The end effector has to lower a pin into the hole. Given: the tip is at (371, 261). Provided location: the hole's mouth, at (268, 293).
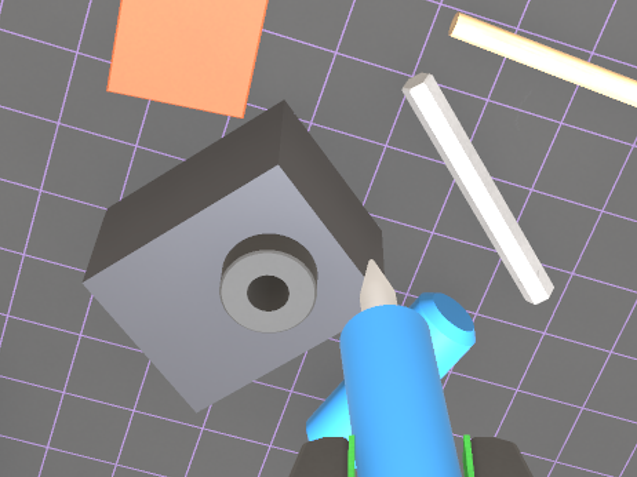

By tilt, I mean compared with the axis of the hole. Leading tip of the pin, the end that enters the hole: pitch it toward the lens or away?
Away
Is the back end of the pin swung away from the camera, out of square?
Yes
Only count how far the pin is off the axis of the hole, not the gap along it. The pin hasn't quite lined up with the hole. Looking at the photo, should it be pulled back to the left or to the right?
It should be pulled back to the left.
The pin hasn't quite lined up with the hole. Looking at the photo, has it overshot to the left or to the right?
It has overshot to the right.
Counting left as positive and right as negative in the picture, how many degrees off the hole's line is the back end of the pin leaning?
-6°
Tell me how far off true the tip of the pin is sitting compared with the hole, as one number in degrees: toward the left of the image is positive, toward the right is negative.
6°
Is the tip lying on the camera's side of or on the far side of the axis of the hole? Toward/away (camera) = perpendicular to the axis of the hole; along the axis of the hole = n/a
camera's side
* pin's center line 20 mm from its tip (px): (385, 342)
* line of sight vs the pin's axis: 40 degrees
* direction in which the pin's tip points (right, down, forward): [-0.11, -0.58, 0.81]
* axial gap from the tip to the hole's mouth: 1.6 mm
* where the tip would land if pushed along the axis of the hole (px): (371, 256)
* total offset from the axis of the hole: 19.3 mm
